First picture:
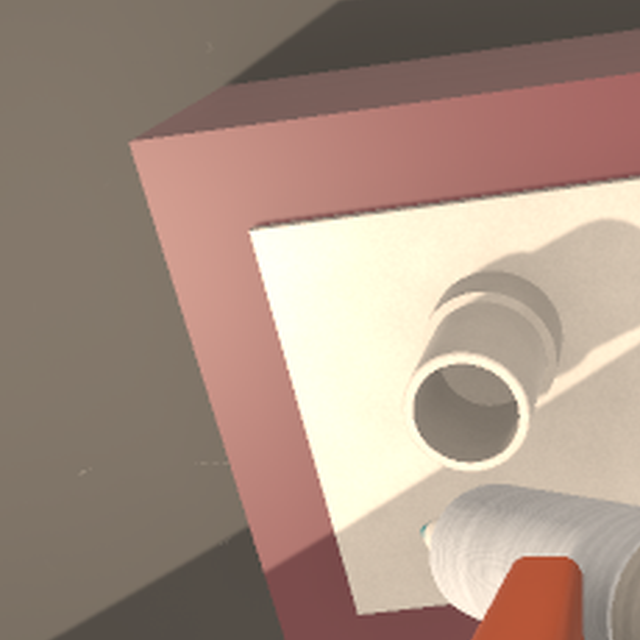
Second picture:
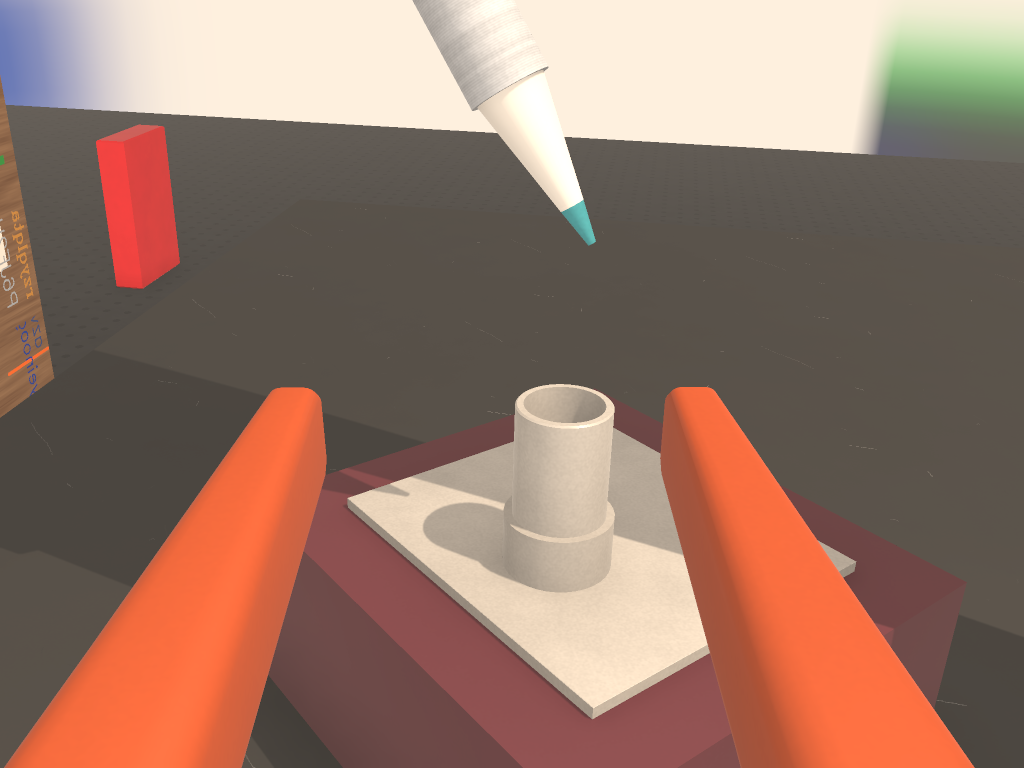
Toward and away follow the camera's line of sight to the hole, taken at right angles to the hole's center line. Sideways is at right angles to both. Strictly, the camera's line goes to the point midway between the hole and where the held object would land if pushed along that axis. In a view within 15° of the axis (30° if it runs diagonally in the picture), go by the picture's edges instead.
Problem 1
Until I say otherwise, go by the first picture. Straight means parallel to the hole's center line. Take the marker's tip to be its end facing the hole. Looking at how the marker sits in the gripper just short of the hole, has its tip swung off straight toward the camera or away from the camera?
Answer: Its tip has swung 30° away from the camera.

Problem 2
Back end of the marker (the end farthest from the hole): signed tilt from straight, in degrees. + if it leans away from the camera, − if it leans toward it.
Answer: -30°

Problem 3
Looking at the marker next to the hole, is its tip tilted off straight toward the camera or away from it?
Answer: Its tip is tilted off away from the camera.

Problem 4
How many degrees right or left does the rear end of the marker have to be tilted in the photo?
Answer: 15° left.

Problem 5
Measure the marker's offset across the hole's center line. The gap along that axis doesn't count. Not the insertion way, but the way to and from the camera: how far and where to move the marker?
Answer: 4 mm closer to the camera
